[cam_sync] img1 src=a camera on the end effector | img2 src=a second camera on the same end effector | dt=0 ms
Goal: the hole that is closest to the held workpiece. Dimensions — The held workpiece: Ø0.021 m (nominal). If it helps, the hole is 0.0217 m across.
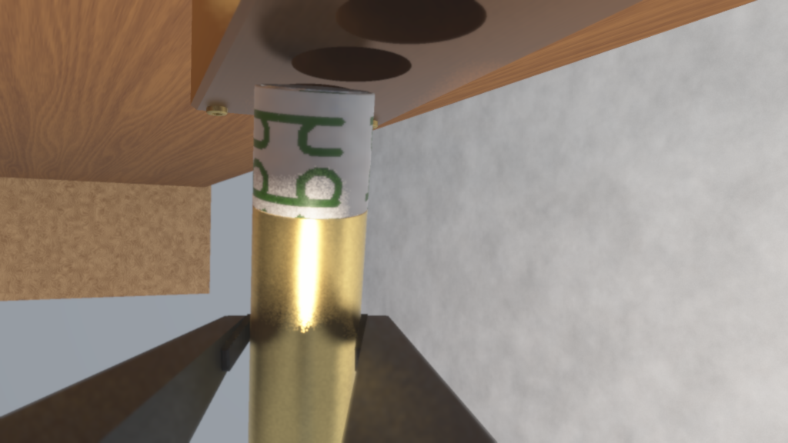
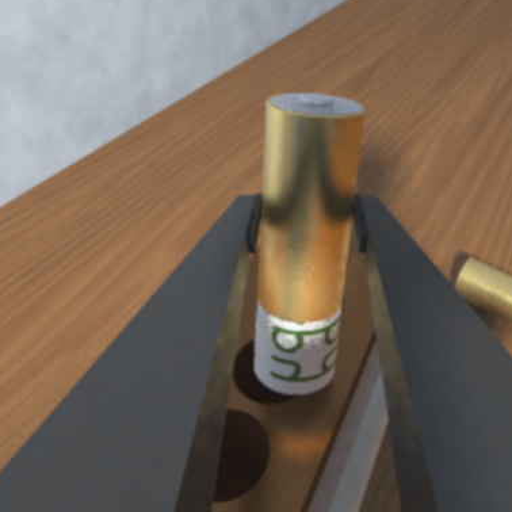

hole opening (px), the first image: [351, 65]
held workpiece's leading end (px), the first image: [315, 87]
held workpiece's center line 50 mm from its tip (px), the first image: [304, 348]
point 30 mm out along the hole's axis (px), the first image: [351, 231]
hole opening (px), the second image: [272, 367]
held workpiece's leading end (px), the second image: [294, 365]
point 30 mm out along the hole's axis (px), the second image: [267, 294]
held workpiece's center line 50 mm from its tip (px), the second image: [308, 190]
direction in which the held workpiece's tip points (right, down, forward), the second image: [-0.09, 0.92, 0.37]
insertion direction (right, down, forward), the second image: [-0.02, 0.79, 0.62]
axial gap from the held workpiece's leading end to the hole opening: 5 mm
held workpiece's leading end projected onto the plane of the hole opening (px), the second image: [294, 376]
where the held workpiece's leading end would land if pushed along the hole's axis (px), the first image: [315, 61]
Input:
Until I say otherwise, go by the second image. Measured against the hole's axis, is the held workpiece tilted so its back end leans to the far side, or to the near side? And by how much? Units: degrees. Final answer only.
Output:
far side, 16°
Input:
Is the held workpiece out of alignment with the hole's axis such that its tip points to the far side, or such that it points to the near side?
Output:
near side
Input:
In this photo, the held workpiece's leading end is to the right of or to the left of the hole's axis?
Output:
right
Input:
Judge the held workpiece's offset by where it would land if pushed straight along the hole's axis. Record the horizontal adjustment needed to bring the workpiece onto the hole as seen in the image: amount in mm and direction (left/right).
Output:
6 mm left
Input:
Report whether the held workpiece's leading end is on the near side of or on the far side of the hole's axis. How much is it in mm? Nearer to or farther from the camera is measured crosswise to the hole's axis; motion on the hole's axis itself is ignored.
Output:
near side, 3 mm
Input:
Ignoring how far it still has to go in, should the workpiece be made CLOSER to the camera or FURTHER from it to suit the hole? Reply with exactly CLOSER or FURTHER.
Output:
FURTHER
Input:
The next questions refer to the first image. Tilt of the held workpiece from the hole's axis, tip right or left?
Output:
right
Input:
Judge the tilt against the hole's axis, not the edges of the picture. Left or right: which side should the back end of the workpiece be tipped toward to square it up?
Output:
Right
